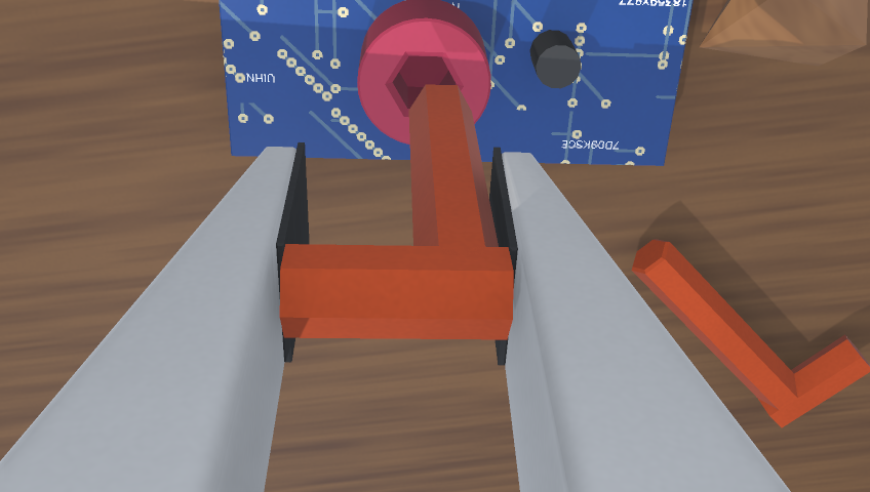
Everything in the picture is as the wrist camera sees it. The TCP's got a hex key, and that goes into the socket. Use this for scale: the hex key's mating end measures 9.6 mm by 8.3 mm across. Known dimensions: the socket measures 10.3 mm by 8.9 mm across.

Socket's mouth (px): (424, 85)
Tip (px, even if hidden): (440, 109)
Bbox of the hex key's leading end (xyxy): [414, 87, 465, 131]
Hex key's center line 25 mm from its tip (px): (448, 180)
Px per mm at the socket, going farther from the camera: 6.0
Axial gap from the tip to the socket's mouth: 8 mm
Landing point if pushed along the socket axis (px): (438, 90)
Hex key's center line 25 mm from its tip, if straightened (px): (446, 180)
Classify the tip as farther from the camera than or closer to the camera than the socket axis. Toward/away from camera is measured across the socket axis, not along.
Farther
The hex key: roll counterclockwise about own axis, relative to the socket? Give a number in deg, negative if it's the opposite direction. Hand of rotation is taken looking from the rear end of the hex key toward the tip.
0
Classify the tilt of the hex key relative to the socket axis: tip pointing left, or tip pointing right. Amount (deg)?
1 deg left
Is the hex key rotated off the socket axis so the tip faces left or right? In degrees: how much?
1 deg left
